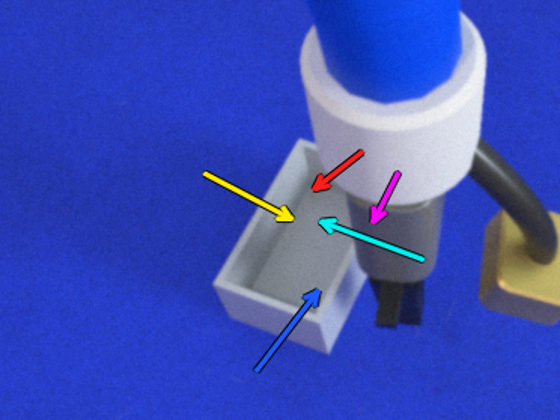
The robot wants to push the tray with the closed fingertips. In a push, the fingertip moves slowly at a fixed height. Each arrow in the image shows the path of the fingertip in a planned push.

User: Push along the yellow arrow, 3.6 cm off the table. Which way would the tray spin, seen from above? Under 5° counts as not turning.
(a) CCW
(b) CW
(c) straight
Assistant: c

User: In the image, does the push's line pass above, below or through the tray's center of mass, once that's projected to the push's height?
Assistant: Through it

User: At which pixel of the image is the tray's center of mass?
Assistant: (314, 247)

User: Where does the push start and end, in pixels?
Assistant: From (205, 173) to (291, 218)
